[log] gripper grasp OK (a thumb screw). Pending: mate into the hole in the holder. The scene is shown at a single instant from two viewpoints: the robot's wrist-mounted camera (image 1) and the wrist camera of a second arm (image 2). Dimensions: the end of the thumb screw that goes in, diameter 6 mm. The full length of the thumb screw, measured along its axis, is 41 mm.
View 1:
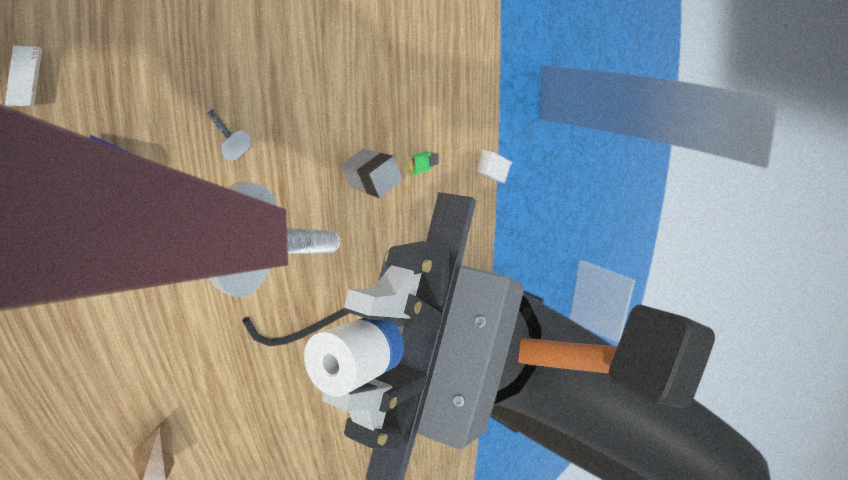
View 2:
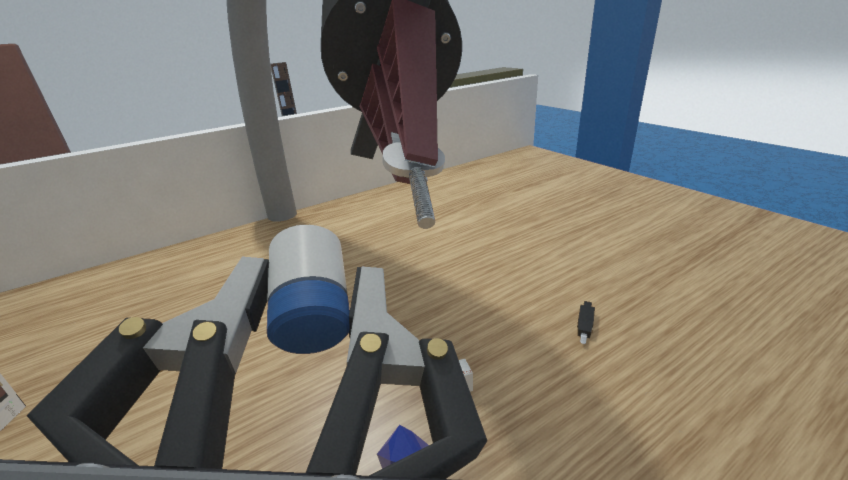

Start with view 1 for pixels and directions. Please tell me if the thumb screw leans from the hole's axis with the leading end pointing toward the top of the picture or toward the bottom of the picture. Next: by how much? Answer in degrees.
down, 2°

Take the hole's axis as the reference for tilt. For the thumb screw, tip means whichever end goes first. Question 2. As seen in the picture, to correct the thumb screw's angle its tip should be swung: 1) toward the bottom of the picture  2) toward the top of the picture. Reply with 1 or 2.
2

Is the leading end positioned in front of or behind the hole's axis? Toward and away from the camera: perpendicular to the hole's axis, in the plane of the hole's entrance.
in front

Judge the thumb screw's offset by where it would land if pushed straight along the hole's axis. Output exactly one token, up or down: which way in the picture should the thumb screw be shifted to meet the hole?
down

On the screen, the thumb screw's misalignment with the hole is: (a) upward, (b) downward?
(a) upward

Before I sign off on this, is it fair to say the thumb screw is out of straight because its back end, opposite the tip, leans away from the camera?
No

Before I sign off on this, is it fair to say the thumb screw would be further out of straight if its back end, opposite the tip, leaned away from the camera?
No
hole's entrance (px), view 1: (329,364)
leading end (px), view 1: (330,241)
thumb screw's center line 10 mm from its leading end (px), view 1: (308,241)
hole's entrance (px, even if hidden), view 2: (306,250)
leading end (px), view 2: (426,223)
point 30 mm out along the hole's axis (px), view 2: (302,186)
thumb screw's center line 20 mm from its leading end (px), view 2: (418,181)
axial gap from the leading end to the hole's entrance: 6.0 mm
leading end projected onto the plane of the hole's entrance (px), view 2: (431,236)
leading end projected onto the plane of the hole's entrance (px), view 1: (344,240)

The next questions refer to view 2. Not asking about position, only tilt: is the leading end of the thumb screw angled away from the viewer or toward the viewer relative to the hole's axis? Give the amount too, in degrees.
away, 3°

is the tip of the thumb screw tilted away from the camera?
yes
